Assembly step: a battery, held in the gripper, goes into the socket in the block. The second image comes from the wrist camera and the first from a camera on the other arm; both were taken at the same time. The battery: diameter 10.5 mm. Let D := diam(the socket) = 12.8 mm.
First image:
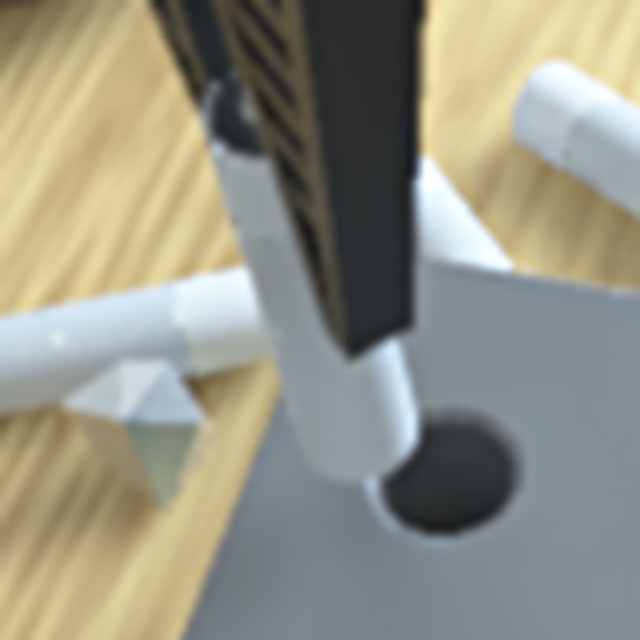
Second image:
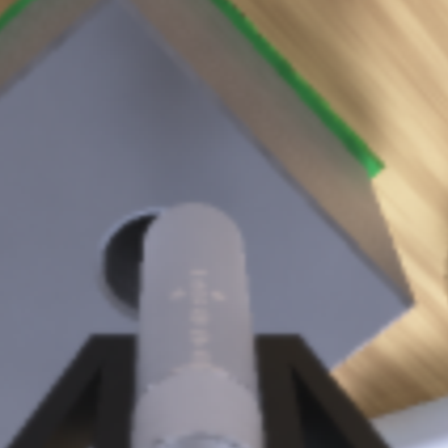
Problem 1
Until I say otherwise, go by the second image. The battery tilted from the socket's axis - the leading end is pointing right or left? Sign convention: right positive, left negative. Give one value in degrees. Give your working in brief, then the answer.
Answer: Leading end at [193, 246]
30 mm back along its center line: [196, 394]
If it were straight, that would be at [196, 394]
The difference has a component of 0.0 px left
At about 11.89 px/mm, that's 0.0 / 11.89 = 0.0 mm
Its rear end leans asin(0.0 / 30) = 0° that way
Answer: 0

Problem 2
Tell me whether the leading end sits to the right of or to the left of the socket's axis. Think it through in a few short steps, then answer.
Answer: Leading end at [193, 246], socket at [159, 268]
Gap along the axis ≈ 6.5 mm
Pushed straight in, it lands at [192, 222]
Its miss has a component of 33.2 px right
Scale that way ≈ 9.02 px/mm
Offset = 33.2 / 9.02 = 3.7 mm
Answer: Right

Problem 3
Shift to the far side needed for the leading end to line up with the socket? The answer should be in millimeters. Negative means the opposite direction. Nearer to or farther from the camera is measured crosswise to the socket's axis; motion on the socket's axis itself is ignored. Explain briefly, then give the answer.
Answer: The second image: leading end at [193, 246], socket at [159, 268]
The first image: leading end at [359, 435], socket at [445, 473]
Let g be the gap along the axis, d the offset away from the second image's camera, and s the offset to the right in the second image
s ≈ 3.7 mm
In the second image it looks -2.4 mm out along the axis: 0.44 g + 0.9 d - 0.03 s = -2.4
In the first image it looks -6.7 mm across the axis (right is positive): 0.95 d - 0.32 s = -6.7
Solving: g = 6.7 mm, d = -5.8 mm
Answer: 5.8

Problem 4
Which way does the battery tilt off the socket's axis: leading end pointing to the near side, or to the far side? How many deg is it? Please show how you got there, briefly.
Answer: Leading end at [193, 246]
30 mm back along its center line: [196, 394]
If it were straight, that would be at [196, 394]
The difference has a component of 0.0 px to the near side
At about 9.94 px/mm, that's 0.0 / 9.94 = 0.0 mm
Its rear end leans asin(0.0 / 30) = 0° that way
Answer: 0 degrees
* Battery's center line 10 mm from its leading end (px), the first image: [340, 369]
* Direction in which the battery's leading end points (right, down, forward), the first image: [0.06, 0.49, 0.87]
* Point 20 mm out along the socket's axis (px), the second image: [156, 356]
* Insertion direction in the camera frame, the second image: [-0.04, -0.20, 0.98]
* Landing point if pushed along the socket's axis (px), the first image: [370, 475]
